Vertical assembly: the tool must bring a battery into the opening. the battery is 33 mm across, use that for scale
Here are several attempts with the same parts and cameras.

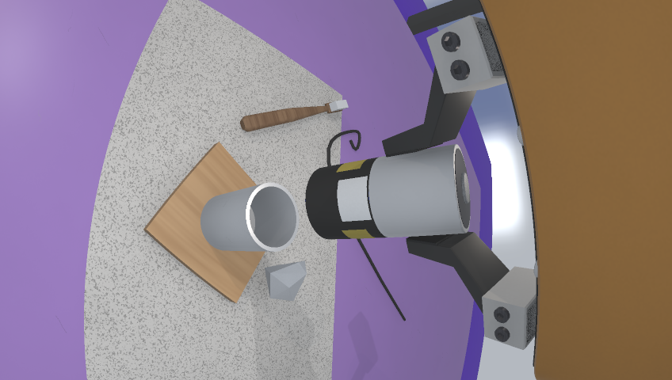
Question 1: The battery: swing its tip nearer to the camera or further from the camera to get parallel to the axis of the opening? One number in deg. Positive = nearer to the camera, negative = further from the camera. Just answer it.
-4.4
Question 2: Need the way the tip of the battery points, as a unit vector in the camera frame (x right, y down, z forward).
[-0.83, 0.11, 0.54]
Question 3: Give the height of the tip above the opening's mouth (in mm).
39.1 mm

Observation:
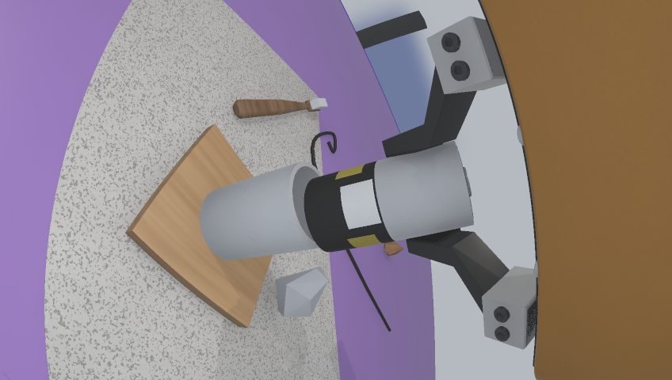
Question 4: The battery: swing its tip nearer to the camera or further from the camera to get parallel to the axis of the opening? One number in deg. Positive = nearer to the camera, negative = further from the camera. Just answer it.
-0.1
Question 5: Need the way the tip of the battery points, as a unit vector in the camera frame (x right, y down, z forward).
[-0.90, 0.23, 0.38]
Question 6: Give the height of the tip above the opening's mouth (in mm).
1.8 mm

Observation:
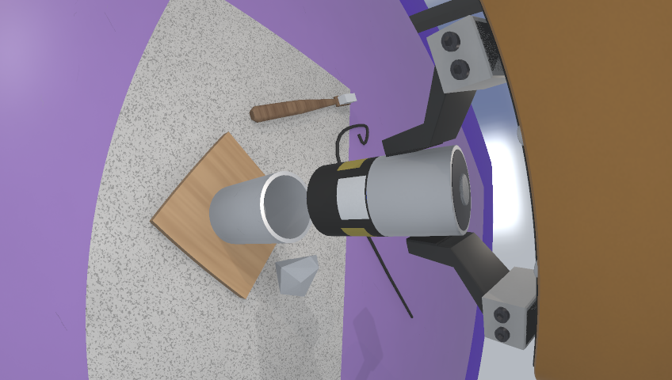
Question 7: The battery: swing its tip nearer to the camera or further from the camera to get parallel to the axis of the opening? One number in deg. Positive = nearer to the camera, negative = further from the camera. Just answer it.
-0.8
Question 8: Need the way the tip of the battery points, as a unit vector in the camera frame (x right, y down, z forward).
[-0.80, 0.08, 0.60]
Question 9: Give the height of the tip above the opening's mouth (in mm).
27.6 mm

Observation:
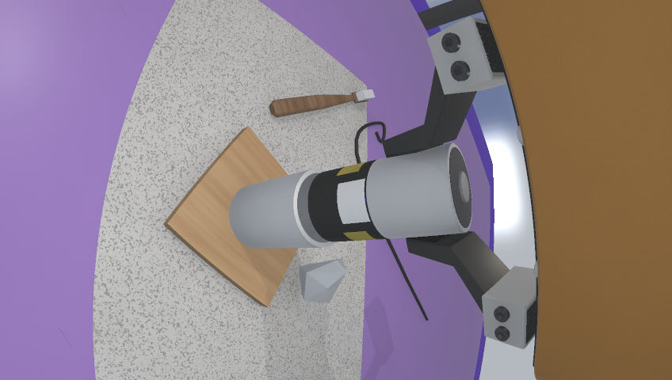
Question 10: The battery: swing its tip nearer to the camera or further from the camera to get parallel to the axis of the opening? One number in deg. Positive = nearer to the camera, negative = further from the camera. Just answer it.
0.0
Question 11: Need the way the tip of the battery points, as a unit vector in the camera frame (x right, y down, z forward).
[-0.78, 0.14, 0.61]
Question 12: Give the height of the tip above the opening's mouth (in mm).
5.7 mm

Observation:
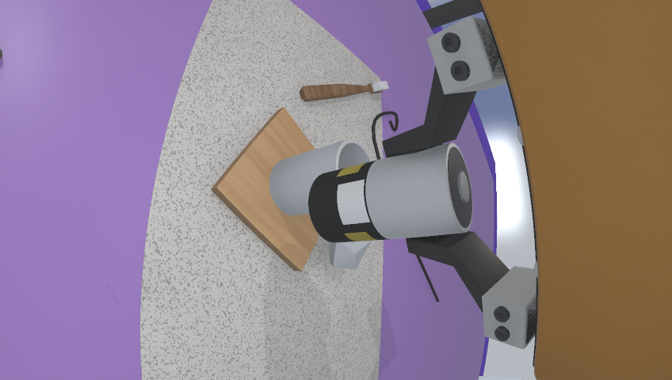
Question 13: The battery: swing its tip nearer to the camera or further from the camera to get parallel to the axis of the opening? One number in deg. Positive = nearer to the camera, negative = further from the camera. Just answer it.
0.6
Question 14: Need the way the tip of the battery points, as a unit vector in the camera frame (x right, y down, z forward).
[-0.77, 0.15, 0.62]
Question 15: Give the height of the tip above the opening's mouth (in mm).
2.1 mm

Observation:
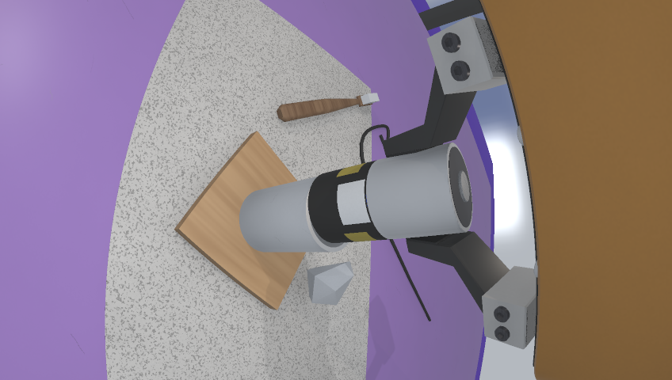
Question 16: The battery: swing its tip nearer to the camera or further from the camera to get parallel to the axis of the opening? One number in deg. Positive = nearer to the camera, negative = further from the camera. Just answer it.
0.2
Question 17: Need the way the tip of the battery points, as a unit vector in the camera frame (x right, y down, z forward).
[-0.78, 0.15, 0.61]
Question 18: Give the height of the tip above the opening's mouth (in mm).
3.9 mm

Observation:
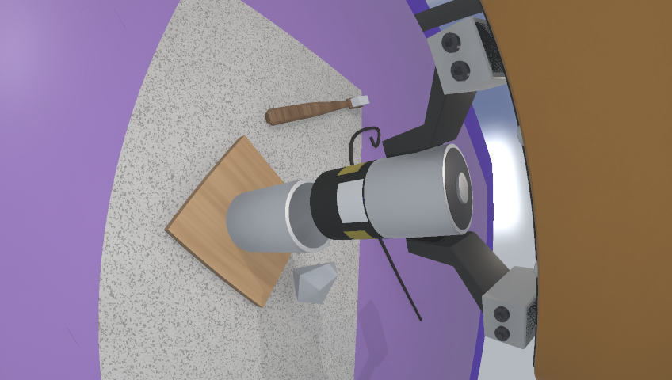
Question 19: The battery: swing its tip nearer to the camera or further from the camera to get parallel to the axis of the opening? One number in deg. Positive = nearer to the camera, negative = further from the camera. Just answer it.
4.3
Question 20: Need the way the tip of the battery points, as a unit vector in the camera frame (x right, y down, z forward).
[-0.74, 0.13, 0.66]
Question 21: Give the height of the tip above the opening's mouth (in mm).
15.3 mm

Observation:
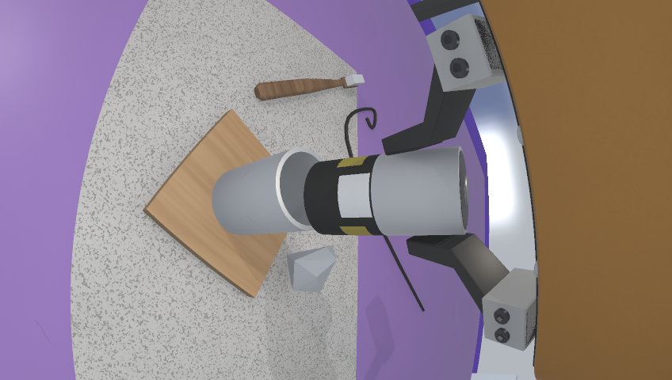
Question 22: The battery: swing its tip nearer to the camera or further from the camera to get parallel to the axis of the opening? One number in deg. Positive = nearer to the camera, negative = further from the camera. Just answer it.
-6.6
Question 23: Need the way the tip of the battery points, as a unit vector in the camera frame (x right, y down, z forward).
[-0.87, 0.06, 0.49]
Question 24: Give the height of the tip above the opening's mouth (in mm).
5.0 mm
